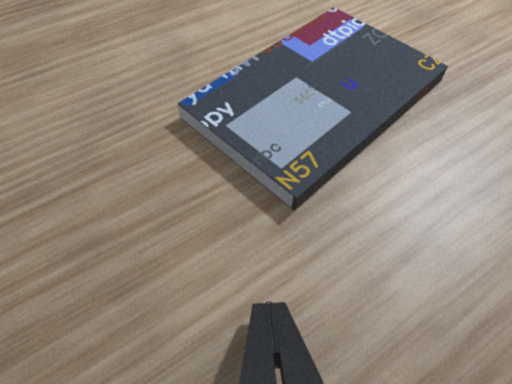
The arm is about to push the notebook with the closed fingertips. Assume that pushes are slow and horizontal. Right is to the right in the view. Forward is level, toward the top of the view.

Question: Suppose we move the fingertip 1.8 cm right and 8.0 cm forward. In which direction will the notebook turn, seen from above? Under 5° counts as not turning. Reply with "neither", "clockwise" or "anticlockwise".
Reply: neither
